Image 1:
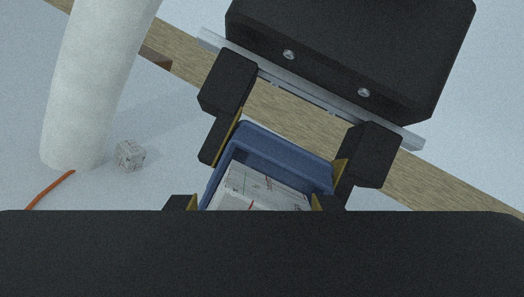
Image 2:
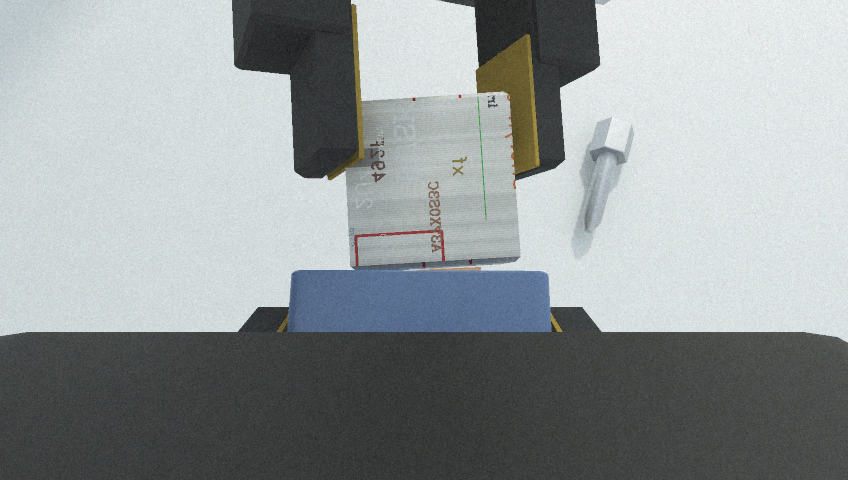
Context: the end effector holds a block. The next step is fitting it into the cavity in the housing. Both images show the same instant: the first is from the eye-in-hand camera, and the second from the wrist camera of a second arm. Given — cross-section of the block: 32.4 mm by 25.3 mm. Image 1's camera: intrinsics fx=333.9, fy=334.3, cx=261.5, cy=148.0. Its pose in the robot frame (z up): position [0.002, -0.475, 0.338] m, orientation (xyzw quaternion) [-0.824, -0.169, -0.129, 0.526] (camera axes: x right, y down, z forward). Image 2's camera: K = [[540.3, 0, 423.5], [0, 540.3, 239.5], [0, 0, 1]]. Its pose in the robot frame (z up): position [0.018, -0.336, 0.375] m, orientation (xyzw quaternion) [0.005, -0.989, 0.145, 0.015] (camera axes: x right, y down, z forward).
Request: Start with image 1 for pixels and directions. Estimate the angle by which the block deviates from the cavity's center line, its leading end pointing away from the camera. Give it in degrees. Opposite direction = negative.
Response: +10
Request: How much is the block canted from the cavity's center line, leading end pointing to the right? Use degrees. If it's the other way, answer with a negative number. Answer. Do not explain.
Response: -6
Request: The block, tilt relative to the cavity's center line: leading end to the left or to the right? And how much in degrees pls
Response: 6° left
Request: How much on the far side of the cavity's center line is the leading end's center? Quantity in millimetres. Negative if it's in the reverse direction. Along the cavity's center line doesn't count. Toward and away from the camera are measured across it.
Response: -1.4
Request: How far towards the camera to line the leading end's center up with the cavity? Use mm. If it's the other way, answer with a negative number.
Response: -1.4
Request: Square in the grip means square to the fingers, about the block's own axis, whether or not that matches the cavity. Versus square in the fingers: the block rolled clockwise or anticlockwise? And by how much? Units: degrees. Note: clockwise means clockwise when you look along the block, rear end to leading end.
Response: 27° clockwise
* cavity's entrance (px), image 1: (262, 202)
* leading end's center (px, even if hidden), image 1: (254, 203)
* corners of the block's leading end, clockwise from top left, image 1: (233, 161), (302, 195), (274, 243), (207, 211)
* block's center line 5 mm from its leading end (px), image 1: (254, 208)
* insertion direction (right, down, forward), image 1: [0.13, -0.36, 0.92]
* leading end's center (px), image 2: (435, 267)
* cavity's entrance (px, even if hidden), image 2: (421, 288)
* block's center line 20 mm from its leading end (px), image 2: (430, 174)
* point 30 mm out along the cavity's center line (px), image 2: (422, 157)
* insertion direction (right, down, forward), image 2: [-0.01, 0.97, -0.25]
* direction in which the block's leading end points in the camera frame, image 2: [0.06, 1.00, -0.07]
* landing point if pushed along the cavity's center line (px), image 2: (435, 288)
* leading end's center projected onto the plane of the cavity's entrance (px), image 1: (256, 198)
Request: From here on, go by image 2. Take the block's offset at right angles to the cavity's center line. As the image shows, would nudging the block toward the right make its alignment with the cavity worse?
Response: Yes
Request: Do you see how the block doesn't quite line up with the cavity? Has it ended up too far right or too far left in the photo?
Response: It's ended up too far right.
